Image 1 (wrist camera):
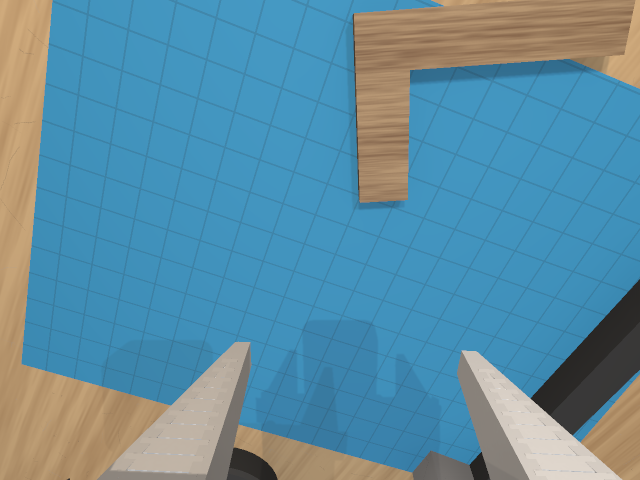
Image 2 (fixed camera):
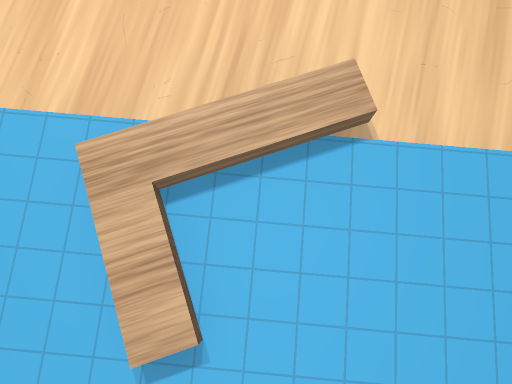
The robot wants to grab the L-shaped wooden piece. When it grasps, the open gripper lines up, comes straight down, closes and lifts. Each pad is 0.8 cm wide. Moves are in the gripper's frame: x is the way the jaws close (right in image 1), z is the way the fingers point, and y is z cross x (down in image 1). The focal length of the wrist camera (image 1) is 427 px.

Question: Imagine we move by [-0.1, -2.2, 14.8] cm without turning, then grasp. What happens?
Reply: A finger hits the L-shaped wooden piece on the way in.

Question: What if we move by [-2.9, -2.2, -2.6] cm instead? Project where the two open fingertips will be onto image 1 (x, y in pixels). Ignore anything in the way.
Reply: [90, 346] and [373, 357]

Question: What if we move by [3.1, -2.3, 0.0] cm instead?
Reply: [363, 290] and [590, 298]

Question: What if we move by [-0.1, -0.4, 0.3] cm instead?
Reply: [249, 335] and [457, 343]

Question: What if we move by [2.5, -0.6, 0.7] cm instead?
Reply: [338, 325] and [541, 333]

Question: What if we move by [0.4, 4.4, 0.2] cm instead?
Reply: [267, 457] and [446, 464]

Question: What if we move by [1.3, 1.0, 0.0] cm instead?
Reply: [295, 383] and [497, 391]

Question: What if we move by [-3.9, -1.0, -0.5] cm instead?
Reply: [102, 331] and [325, 339]
